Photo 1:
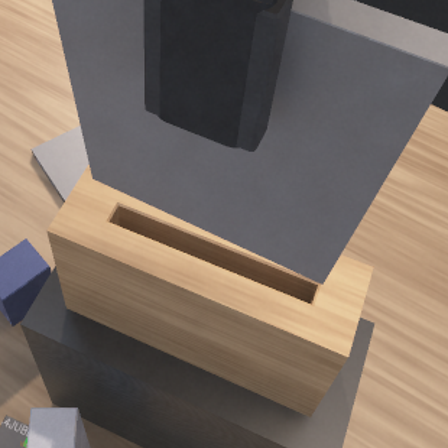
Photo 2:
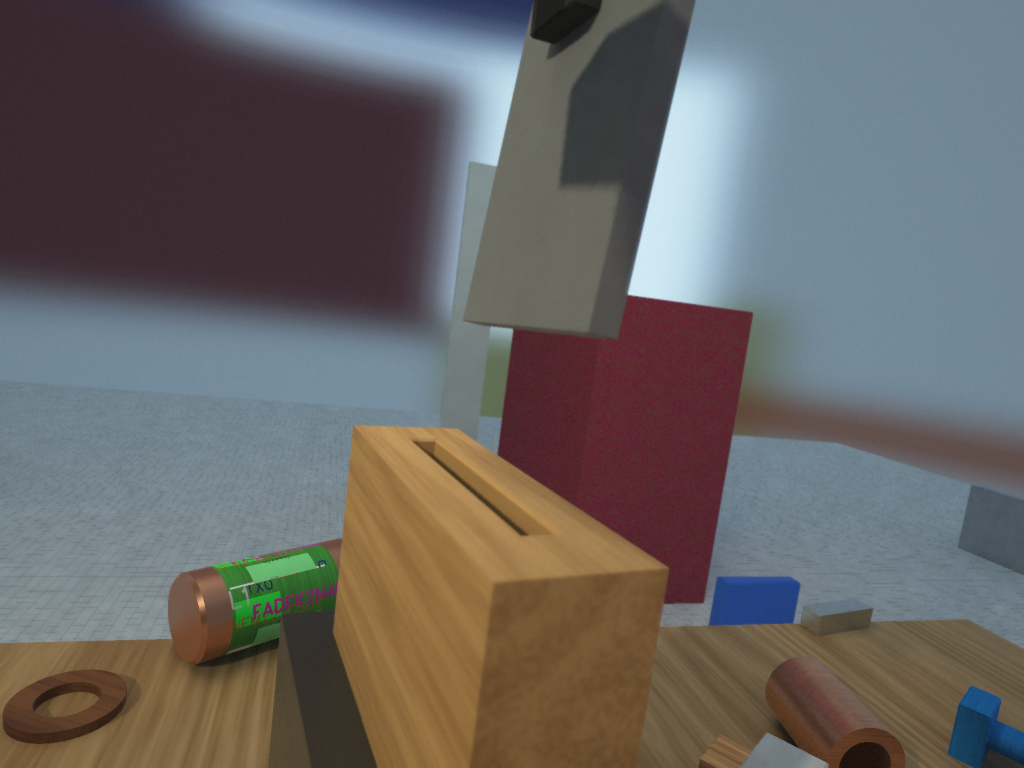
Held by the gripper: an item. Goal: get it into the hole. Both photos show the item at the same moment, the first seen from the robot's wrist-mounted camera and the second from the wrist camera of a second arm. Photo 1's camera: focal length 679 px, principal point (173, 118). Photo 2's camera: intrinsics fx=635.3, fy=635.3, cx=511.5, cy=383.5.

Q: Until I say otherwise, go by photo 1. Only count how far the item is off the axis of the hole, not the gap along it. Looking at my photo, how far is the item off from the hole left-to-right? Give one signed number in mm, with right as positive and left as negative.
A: -2.0 mm

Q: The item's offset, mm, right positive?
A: -2.0 mm

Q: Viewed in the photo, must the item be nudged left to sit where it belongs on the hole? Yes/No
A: No

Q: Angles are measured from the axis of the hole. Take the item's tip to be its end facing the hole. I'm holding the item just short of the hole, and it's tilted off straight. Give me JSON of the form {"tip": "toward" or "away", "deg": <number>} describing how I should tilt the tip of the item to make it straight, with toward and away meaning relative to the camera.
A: {"tip": "toward", "deg": 7}

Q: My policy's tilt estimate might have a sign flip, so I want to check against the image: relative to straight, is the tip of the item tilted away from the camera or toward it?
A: The tip is tilted away from the camera.

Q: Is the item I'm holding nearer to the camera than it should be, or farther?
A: It's nearer than it should be.

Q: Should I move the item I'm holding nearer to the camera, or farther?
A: I should move it farther.

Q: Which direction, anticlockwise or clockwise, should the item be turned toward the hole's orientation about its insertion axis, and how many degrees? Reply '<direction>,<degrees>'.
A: anticlockwise,3
